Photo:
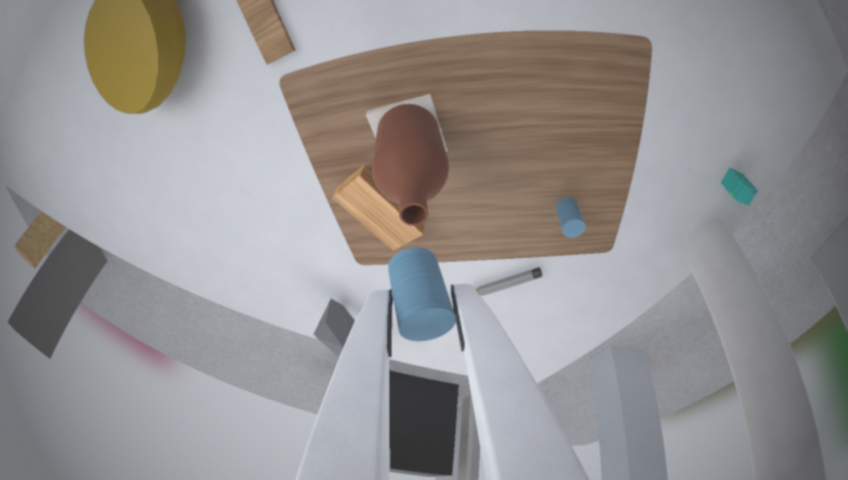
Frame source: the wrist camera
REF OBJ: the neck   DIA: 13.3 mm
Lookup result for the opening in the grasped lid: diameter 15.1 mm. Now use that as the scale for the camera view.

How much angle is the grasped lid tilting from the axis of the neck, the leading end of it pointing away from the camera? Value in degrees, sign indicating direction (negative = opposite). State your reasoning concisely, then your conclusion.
Leading end at (412, 265)
20 mm back along its center line: (423, 307)
If it were straight, that would be at (415, 308)
The difference has a component of 0.0 px nearer to the camera
At about 1.73 px/mm, that's 0.0 / 1.73 = 0.0 mm
Its tail end leans asin(0.0 / 20) = 0° that way
Answer: 0

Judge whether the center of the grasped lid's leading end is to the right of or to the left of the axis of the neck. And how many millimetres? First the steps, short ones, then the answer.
Leading end at (412, 265), neck at (413, 214)
Gap along the axis ≈ 31.2 mm
Pushed straight on, it lands at (409, 215)
Its miss has a component of 4.0 px to the left
Scale that way ≈ 2.22 px/mm
Offset = 4.0 / 2.22 = 1.8 mm
Answer: 1.8 mm left

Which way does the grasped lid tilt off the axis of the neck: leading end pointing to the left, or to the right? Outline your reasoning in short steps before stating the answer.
Leading end at (412, 265)
20 mm back along its center line: (423, 307)
If it were straight, that would be at (415, 308)
The difference has a component of 7.8 px to the right
At about 2.97 px/mm, that's 7.8 / 2.97 = 2.6 mm
Its tail end leans asin(2.6 / 20) = 7° that way, so its leading end points to the left
Answer: left
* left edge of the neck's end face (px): (399, 215)
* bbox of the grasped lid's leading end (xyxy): [387, 246, 436, 282]
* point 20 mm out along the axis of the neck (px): (415, 245)
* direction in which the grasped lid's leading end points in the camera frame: [-0.20, -0.65, 0.73]
